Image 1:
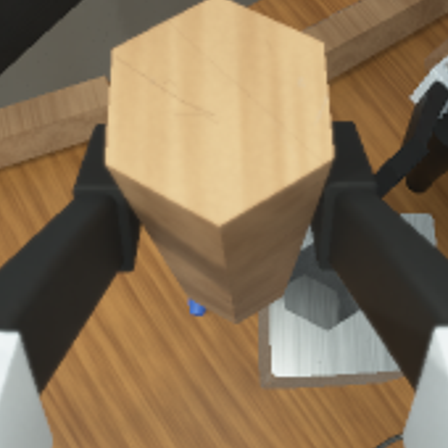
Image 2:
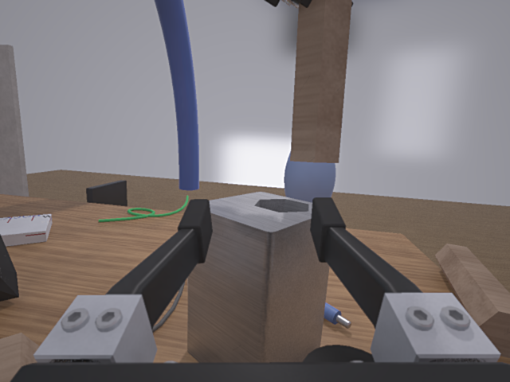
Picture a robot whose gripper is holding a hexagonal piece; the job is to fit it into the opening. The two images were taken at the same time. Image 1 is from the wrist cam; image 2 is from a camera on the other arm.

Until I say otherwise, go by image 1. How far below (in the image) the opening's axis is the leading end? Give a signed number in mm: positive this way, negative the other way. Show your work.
Leading end at [235, 271], opening at [325, 283]
Gap along the axis ≈ 25.8 mm
Pushed straight in, it lands at [234, 286]
Its miss has a component of 1.1 px down in the image
Scale that way ≈ 2.55 px/mm
Offset = 1.1 / 2.55 = 0.4 mm
=> 0.4

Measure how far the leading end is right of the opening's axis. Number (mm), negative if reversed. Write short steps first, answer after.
Leading end at [235, 271], opening at [325, 283]
Gap along the axis ≈ 25.8 mm
Pushed straight in, it lands at [234, 286]
Its miss has a component of 90.9 px left
Scale that way ≈ 2.62 px/mm
Offset = 90.9 / 2.62 = 34.7 mm
=> -34.7

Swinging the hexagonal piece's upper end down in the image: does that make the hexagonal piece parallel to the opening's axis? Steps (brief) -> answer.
Leading end at [235, 271]
50 mm back along its center line: [232, 238]
If it were straight, that would be at [237, 230]
The difference has a component of 8.4 px down in the image
At about 3.55 px/mm, that's 8.4 / 3.55 = 2.4 mm
Its upper end leans asin(2.4 / 50) = 3° that way, so its leading end points up in the image
=> no

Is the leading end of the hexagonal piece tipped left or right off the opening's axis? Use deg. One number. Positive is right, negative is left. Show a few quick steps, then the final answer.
Leading end at [235, 271]
50 mm back along its center line: [232, 238]
If it were straight, that would be at [237, 230]
The difference has a component of 5.3 px left
At about 3.72 px/mm, that's 5.3 / 3.72 = 1.4 mm
Its upper end leans asin(1.4 / 50) = 2° that way, so its leading end points right
=> 2
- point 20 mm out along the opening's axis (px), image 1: [333, 271]
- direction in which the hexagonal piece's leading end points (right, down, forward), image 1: [0.05, 0.42, 0.91]
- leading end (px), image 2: [313, 161]
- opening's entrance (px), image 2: [282, 204]
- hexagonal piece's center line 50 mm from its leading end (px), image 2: [318, 87]
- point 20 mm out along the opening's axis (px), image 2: [284, 173]
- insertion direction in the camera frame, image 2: [-0.06, 0.98, 0.19]
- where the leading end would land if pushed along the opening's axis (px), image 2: [310, 197]

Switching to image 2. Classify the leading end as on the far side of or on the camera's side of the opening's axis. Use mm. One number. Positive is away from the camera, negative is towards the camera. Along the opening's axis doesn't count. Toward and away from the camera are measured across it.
29.8

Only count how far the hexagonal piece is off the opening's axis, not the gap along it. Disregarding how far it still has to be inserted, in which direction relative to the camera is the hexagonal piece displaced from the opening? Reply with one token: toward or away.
away

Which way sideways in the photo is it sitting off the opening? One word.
right
